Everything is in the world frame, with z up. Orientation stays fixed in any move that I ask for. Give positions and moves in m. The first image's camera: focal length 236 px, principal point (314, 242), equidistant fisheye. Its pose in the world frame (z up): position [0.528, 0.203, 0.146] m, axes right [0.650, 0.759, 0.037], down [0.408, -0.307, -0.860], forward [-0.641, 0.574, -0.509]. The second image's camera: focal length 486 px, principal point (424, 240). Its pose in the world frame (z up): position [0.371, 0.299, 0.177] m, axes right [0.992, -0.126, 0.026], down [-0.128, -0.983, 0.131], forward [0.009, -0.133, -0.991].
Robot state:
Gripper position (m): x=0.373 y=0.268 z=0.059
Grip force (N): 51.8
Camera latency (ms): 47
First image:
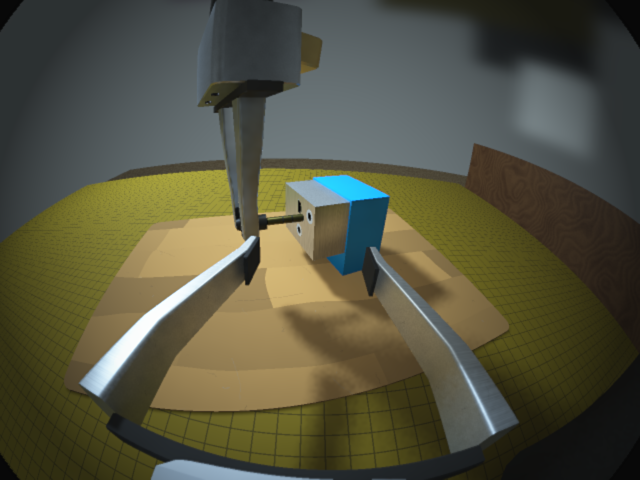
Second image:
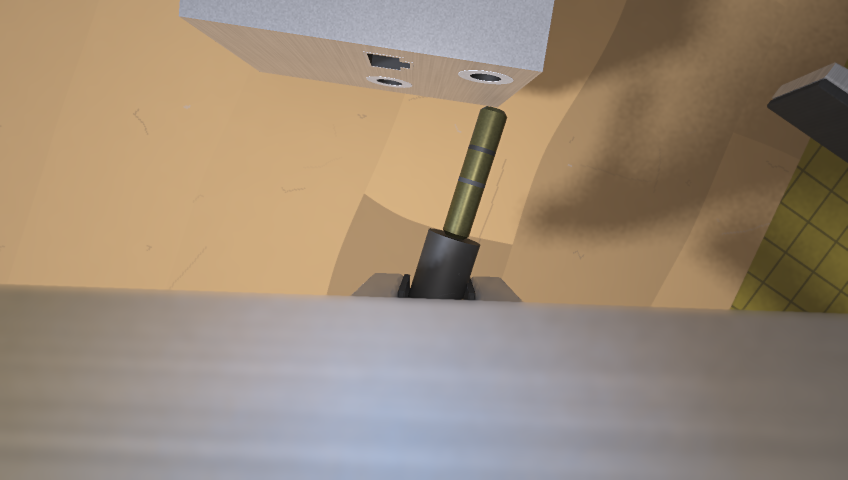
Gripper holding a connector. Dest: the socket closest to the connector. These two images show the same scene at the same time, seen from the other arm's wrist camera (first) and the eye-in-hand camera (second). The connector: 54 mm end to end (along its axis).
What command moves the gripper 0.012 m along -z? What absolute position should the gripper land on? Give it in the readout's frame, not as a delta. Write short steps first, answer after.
Now at x=0.373 y=0.268 z=0.059
Move by x=0.000 y=0.000 z=-0.012
x: 0.373 + 0.000 = 0.373
y: 0.268 + 0.000 = 0.268
z: 0.059 - 0.012 = 0.047
So: x=0.373 y=0.268 z=0.047
